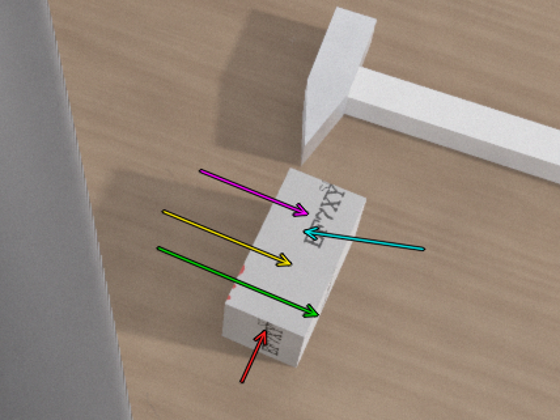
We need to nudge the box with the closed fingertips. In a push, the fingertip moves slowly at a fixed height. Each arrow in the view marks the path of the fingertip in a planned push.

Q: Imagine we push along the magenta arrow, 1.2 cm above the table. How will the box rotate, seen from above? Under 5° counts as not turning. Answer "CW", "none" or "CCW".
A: CW

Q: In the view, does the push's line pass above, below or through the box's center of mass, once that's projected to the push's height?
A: Above it

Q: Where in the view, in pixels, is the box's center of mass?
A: [293, 267]

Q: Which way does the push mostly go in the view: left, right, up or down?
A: right

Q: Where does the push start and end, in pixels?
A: From [200, 170] to [306, 213]
